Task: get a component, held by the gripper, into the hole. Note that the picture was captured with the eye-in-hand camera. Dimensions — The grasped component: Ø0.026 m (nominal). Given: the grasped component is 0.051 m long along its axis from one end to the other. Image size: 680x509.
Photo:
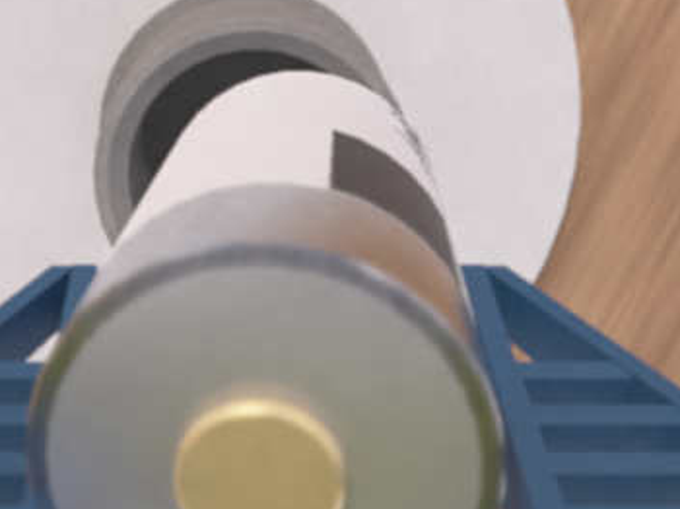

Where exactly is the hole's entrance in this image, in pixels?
x=254, y=179

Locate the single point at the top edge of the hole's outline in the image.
x=255, y=51

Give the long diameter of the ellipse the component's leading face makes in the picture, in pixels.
274 px

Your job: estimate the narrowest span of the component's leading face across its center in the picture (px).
261 px

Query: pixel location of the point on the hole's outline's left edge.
x=126, y=180

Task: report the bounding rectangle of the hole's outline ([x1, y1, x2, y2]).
[127, 51, 380, 300]

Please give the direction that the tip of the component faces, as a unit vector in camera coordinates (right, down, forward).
[0.10, -0.33, 0.94]

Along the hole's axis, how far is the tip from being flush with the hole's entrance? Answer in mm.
Unclear from nearly end-on: probably 2 to 15 mm. A side view would help.

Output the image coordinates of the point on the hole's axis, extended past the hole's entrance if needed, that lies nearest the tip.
x=258, y=205

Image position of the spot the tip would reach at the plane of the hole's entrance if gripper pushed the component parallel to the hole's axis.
x=290, y=181

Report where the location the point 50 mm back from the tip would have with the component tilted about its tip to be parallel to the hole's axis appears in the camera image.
x=370, y=428

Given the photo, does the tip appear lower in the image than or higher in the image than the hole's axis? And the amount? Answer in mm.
Lower, 0.2 mm

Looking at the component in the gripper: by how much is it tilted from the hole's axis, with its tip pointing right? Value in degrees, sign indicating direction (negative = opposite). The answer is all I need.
7

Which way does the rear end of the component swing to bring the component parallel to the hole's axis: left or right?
Right

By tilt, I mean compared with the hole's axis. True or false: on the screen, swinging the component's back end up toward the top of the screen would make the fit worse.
False
